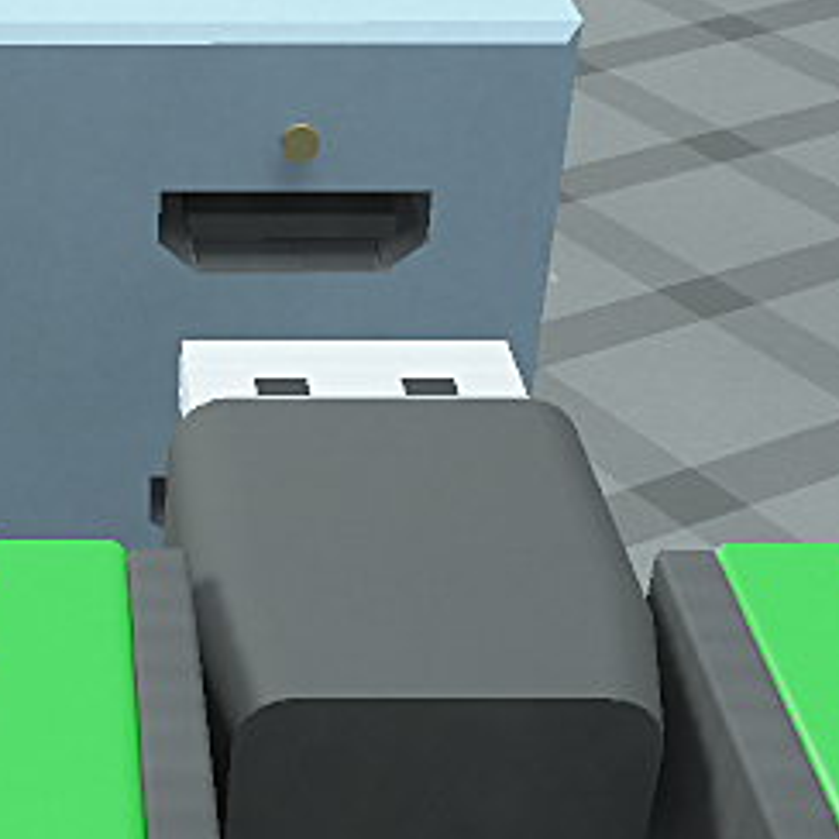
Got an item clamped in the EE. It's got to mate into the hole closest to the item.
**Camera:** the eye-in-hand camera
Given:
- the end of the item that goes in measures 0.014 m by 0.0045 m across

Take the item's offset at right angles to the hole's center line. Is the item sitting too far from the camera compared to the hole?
No

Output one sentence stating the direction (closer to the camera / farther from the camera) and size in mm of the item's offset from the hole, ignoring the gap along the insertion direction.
The item is 4 mm closer to the camera.
